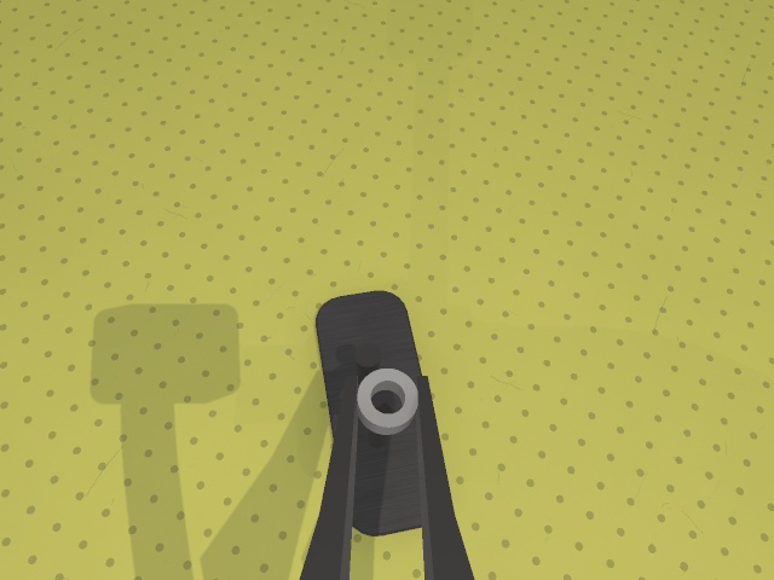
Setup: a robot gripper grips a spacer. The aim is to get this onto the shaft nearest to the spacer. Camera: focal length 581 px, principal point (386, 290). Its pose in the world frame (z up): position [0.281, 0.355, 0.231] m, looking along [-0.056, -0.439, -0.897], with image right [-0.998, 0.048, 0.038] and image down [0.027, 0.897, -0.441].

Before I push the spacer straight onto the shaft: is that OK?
No. Swing the spacer's rear end 2° left and 3° toward the bottom of the picture, pivoting on its leading end. Shift the spacer 1.7 mm left. Then guide it straight on.
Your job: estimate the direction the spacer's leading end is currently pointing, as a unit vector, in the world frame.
[0.04, 0.05, -1.00]
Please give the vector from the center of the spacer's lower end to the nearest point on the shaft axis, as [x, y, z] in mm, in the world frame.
[1.7, 0.0, 0.0]
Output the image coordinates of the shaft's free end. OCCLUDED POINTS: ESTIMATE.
(379, 414)
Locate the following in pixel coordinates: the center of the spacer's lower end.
(385, 405)
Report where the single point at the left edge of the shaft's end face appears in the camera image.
(365, 414)
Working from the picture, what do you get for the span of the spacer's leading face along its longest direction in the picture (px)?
59 px
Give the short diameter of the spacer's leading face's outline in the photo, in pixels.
56 px
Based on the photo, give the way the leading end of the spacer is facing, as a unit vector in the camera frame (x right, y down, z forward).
[-0.08, 0.48, 0.87]
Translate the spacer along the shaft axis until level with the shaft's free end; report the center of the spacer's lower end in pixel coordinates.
(384, 414)
